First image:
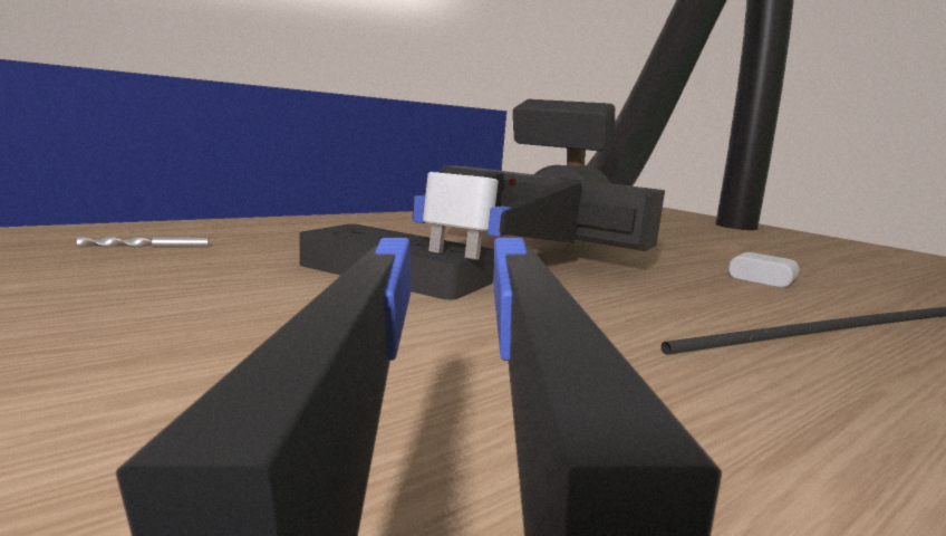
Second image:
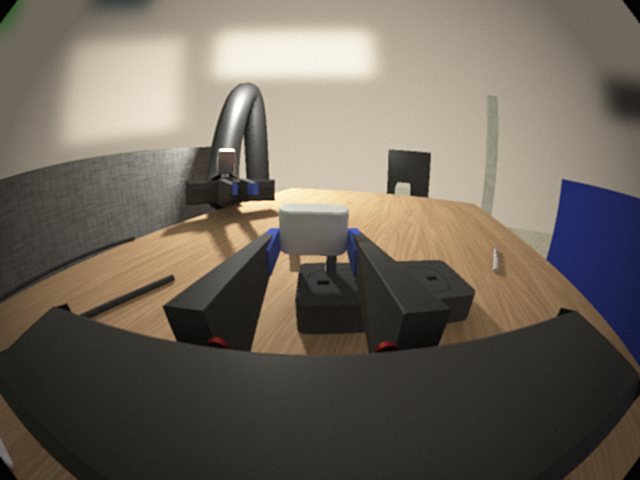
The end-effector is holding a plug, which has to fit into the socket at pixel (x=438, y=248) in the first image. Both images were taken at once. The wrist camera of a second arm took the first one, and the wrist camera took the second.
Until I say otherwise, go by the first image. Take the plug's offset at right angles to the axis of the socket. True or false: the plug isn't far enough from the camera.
True

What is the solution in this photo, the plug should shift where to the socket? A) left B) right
A

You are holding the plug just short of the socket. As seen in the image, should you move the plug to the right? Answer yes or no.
No

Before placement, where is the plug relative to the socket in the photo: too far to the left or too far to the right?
It's too far to the right.

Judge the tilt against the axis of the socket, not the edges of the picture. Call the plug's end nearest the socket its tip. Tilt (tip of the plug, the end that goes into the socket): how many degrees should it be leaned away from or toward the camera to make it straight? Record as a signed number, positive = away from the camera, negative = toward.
7.2°

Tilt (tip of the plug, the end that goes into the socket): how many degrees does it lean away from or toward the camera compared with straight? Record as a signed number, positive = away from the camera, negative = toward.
-7.2°

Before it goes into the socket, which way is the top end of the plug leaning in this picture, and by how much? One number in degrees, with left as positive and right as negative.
-2.5°

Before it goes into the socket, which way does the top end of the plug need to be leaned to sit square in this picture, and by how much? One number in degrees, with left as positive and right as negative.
2.5°
